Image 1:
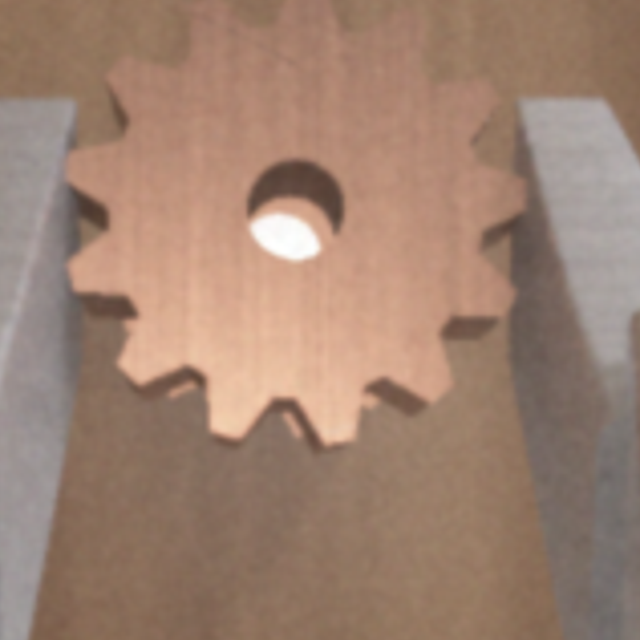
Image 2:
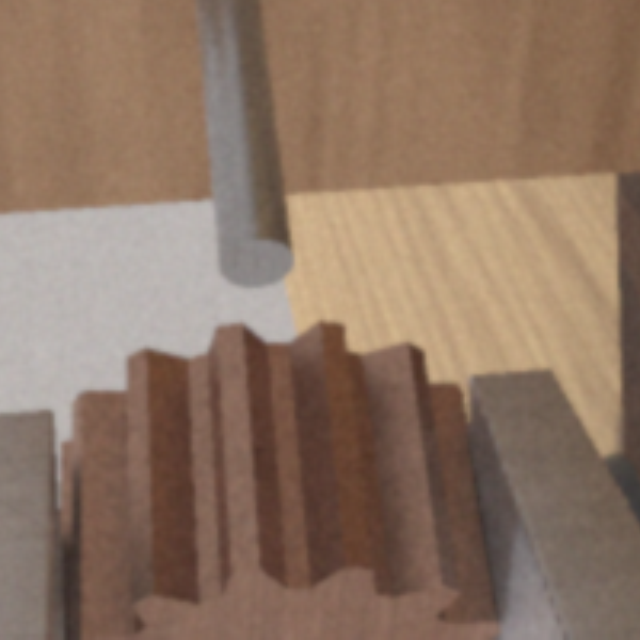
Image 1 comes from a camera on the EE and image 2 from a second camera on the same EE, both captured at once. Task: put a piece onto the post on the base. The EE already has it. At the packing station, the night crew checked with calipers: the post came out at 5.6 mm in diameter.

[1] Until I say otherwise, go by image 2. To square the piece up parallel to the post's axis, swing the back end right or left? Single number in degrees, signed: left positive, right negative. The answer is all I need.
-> -1
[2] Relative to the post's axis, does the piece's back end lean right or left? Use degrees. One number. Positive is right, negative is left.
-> -1
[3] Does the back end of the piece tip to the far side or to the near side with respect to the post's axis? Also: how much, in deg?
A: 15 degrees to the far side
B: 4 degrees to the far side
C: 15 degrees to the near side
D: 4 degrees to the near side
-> B
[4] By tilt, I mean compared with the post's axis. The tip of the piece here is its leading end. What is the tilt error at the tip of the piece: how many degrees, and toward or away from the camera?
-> 4° toward the camera
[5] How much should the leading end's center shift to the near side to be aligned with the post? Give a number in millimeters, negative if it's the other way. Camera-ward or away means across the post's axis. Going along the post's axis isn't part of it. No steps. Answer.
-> +0.3
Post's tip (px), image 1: (278, 255)
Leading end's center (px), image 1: (289, 241)
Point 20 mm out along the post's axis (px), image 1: (279, 241)
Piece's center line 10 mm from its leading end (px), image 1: (293, 221)
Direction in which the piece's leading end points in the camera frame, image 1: [-0.03, 0.22, 0.97]
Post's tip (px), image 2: (256, 264)
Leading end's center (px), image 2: (264, 430)
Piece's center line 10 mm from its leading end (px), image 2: (275, 575)
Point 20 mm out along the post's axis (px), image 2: (284, 514)
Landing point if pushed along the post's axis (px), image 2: (247, 267)
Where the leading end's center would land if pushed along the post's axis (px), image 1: (288, 250)
